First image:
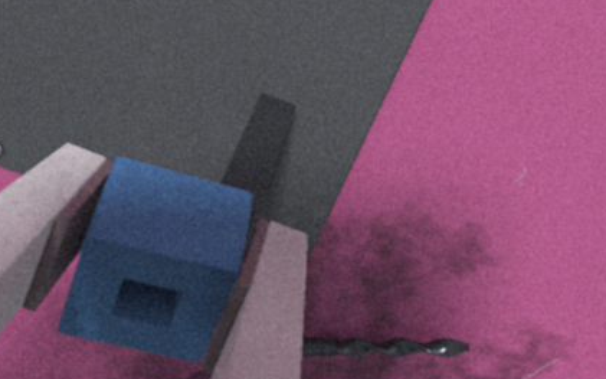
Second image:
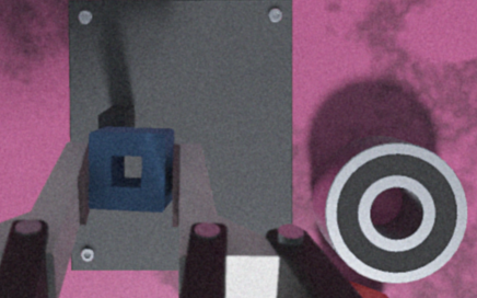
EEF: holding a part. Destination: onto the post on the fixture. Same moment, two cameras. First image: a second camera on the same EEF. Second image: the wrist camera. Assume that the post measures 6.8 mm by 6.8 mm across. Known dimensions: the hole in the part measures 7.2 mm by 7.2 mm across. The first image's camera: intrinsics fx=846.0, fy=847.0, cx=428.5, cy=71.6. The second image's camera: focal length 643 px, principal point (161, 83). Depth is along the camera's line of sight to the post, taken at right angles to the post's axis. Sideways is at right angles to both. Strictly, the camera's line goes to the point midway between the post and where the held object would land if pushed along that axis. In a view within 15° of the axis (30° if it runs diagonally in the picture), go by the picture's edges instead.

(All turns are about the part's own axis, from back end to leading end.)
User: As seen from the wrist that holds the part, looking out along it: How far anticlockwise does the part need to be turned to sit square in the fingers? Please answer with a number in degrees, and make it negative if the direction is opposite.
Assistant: 0
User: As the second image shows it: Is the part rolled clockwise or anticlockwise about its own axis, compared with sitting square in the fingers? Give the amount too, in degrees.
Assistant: 0°
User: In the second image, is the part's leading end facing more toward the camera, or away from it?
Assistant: away
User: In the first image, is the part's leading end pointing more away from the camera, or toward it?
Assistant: away
